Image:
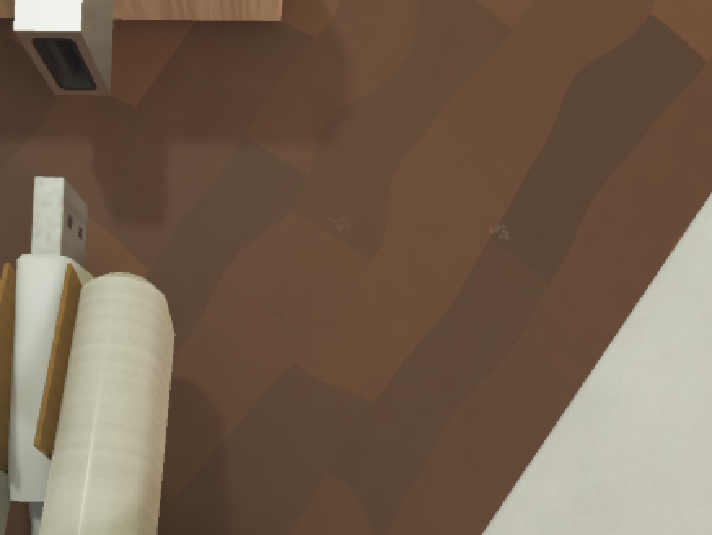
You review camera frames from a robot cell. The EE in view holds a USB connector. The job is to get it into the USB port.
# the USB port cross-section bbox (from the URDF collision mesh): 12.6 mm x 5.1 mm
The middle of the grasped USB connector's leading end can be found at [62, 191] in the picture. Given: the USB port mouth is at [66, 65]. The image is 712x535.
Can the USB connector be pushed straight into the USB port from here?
Yes. It's lined up and straight, so guide it straight in.

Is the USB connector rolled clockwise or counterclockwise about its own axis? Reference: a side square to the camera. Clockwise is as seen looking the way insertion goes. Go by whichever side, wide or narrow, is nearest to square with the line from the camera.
counterclockwise
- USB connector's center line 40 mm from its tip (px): [50, 450]
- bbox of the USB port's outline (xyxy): [35, 40, 93, 87]
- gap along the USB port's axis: 20.1 mm
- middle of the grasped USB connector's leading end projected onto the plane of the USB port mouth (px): [68, 65]
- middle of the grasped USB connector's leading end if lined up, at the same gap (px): [60, 191]
